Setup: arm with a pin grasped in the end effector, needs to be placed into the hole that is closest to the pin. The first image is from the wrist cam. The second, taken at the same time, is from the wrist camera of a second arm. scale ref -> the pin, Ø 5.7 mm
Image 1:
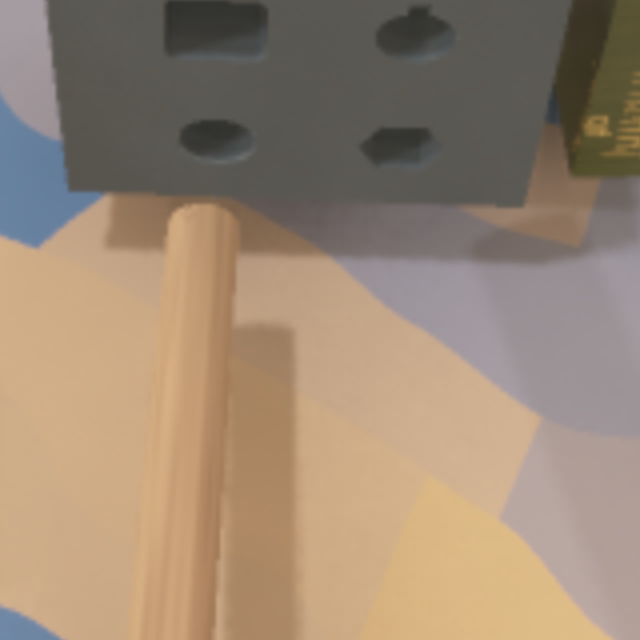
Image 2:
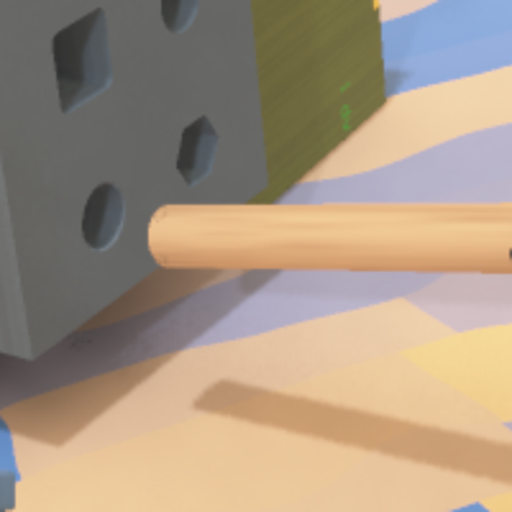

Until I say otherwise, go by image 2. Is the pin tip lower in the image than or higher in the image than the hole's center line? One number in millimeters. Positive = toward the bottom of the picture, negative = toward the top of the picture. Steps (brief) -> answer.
Tip at (168, 236), hole at (104, 216)
Gap along the axis ≈ 7.7 mm
Pushed straight in, it lands at (100, 221)
Its miss has a component of 5.7 px toward the bottom of the picture
Scale that way ≈ 10.63 px/mm
Offset = 5.7 / 10.63 = 0.5 mm
Final answer: 0.5

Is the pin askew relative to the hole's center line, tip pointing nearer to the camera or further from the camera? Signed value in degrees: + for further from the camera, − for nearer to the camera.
6

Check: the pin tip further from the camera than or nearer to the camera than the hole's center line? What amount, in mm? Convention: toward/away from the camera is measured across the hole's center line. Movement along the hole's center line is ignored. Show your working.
Image 2: tip at (168, 236), hole at (104, 216)
Image 1: tip at (203, 227), hole at (216, 141)
Let g be the gap along the axis, d the offset away from image 2's camera, and s the offset downward in image 2
s ≈ 0.5 mm
In image 2 it looks 6.1 mm out along the axis: 0.82 g + 0.58 d = 6.1
In image 1 it looks -0.6 mm across the axis (right is positive): 0.87 d - 0.5 s = -0.6
Solving: g = 7.7 mm, d = -0.4 mm
Final answer: 0.4 mm nearer

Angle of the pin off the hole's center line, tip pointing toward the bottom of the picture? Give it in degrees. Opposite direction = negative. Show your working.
Tip at (168, 236)
30 mm back along its center line: (457, 237)
If it were straight, that would be at (465, 299)
The difference has a component of 58.4 px toward the top of the picture
At about 12.19 px/mm, that's 58.4 / 12.19 = 4.8 mm
Its back end leans asin(4.8 / 30) = 9° that way, so its tip points toward the bottom of the picture
Final answer: 9

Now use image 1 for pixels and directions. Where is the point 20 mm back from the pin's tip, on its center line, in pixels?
(185, 452)

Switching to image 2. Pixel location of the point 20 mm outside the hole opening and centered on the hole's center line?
(286, 255)

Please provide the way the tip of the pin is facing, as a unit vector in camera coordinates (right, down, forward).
[-0.68, -0.03, 0.73]

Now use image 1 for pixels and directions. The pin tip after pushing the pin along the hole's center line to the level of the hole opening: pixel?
(209, 143)

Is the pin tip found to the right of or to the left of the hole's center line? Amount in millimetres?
0.6 mm left

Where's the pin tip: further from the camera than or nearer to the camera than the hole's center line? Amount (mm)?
0.3 mm further
